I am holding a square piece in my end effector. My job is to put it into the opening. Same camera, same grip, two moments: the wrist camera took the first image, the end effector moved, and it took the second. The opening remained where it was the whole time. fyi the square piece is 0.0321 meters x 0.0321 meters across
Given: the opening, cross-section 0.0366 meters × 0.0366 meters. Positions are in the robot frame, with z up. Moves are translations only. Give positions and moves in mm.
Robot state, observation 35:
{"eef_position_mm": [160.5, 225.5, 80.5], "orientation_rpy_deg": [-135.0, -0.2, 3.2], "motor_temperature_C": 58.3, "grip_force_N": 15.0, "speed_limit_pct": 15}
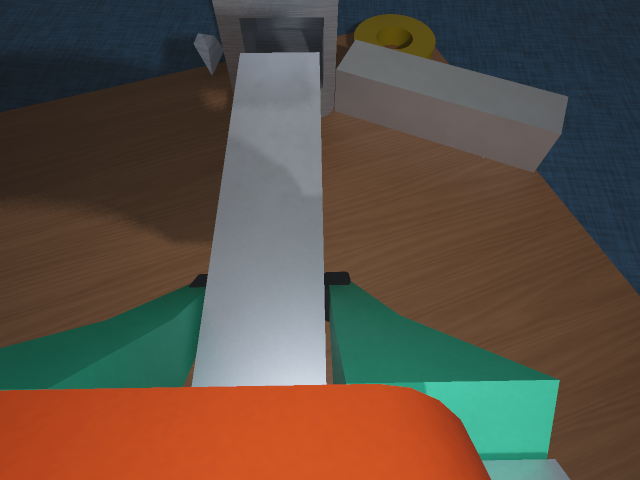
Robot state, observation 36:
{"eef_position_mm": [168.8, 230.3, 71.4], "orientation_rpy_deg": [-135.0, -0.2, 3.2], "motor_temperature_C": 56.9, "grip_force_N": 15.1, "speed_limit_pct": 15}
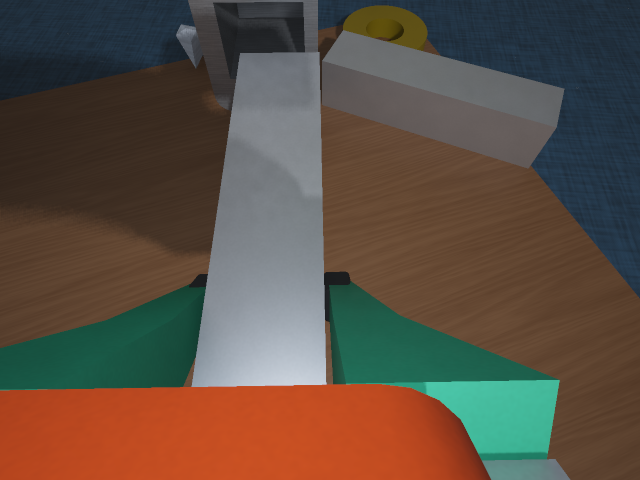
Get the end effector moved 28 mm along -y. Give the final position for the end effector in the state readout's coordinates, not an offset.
[168.8, 202.3, 71.4]
